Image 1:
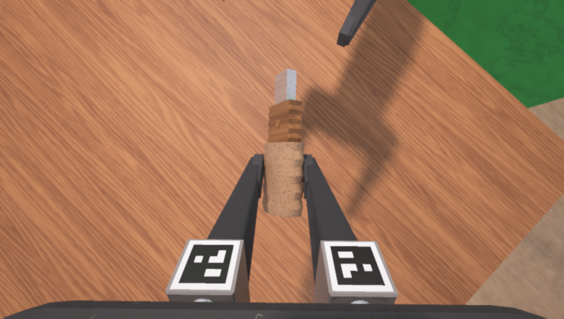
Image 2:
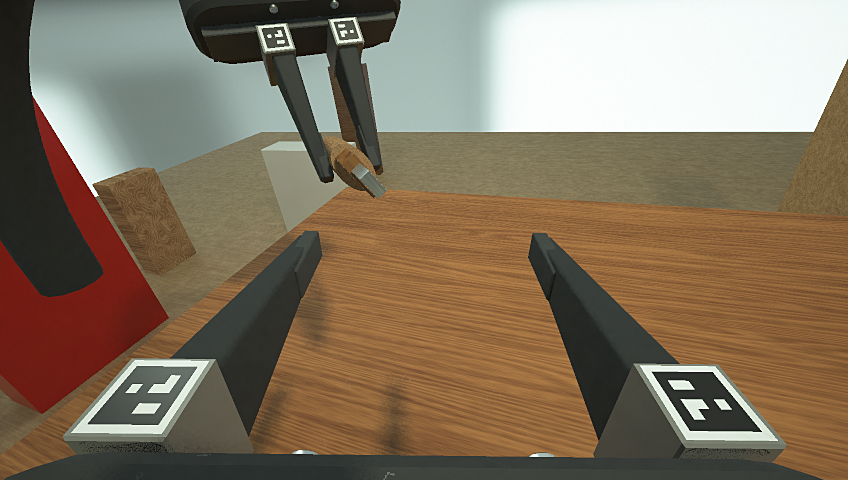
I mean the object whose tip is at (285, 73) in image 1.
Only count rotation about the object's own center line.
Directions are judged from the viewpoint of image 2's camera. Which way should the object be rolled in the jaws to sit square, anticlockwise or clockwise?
clockwise
